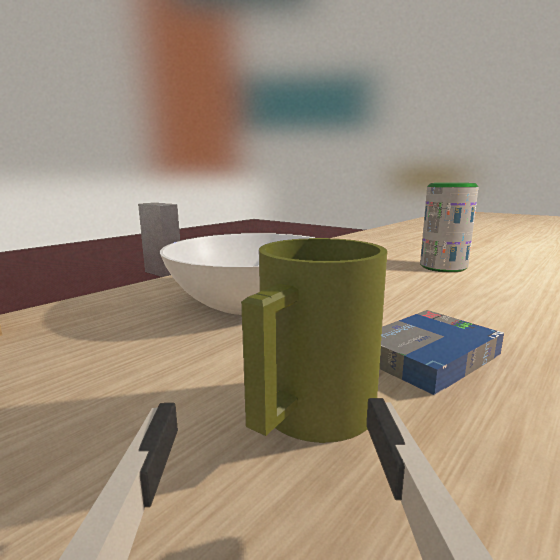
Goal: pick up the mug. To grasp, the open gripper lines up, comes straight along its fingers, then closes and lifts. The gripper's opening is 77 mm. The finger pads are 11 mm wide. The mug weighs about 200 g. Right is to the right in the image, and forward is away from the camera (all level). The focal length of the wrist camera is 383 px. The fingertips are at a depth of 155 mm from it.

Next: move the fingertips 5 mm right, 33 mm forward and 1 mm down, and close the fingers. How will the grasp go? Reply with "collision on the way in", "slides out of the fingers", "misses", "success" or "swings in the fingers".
success

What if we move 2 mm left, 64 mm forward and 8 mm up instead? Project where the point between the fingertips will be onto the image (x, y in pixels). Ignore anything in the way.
(270, 333)

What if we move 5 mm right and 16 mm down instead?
(284, 447)

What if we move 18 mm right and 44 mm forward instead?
(309, 362)

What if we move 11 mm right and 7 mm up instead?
(299, 398)

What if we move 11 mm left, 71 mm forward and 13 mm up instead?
(255, 319)

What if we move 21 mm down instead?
(273, 457)

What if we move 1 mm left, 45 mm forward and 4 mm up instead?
(271, 355)
